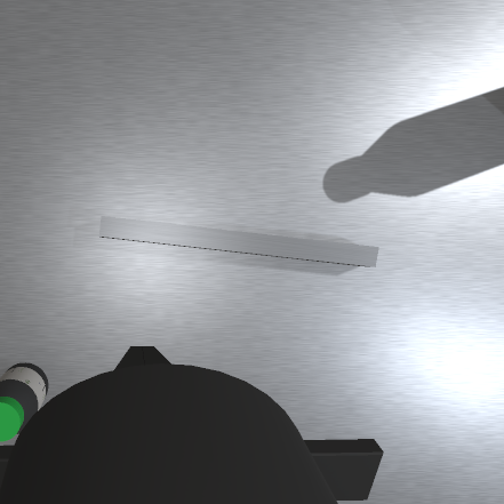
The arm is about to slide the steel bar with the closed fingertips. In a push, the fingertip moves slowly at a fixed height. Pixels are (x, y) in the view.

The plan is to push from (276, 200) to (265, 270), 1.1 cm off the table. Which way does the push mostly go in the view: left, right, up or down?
down

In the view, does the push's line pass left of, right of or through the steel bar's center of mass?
Right of it

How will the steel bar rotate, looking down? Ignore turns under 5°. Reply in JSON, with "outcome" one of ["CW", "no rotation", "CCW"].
{"outcome": "CW"}
